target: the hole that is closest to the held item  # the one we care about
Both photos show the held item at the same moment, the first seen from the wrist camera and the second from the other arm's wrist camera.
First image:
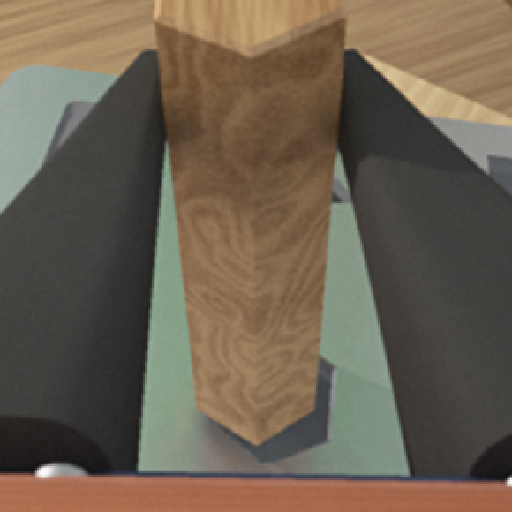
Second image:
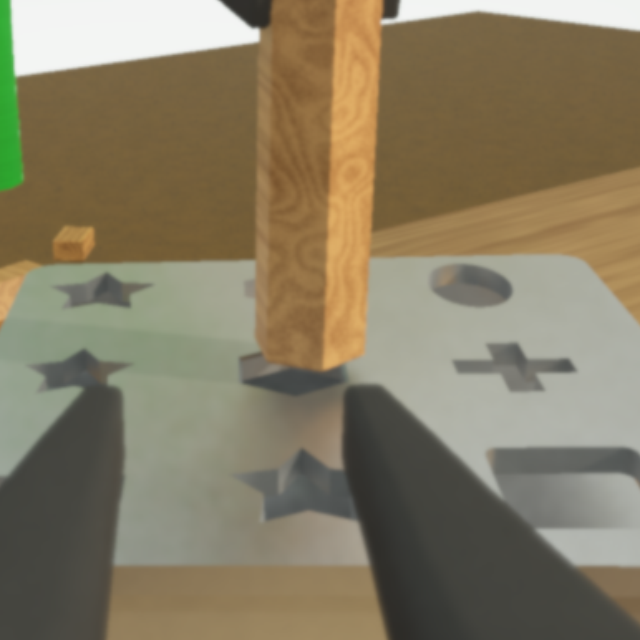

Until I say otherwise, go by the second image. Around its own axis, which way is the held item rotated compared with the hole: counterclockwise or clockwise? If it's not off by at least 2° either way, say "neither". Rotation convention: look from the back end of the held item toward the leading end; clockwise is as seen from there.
Counterclockwise
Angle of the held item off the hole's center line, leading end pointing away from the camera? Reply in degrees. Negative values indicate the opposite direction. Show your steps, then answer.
If it were straight, the held item would be seen about 66° from end-on
It's seen about 65° from end-on
Its back end leans 66 - 65 = 1° toward the camera, so its leading end points away from the camera
Final answer: 1
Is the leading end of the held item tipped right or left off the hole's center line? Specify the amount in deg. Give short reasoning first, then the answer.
Leading end at (308,348)
50 mm back along its center line: (313,179)
If it were straight, that would be at (309,178)
The difference has a component of 4.7 px right
At about 3.77 px/mm, that's 4.7 / 3.77 = 1.2 mm
Its back end leans asin(1.2 / 50) = 1° that way, so its leading end points left
Final answer: Left, 1°
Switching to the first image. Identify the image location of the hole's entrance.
(272,391)
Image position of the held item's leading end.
(254,377)
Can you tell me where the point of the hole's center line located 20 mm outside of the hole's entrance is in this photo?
(274,352)
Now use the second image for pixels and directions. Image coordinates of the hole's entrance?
(292,369)
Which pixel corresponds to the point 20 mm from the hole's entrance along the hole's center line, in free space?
(292,304)
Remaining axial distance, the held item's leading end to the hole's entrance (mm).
6.1 mm
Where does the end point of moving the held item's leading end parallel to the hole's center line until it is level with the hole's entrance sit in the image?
(308,368)
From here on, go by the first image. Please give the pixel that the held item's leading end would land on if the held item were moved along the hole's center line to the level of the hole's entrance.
(253,388)
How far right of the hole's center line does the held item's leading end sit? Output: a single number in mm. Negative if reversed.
-4.6
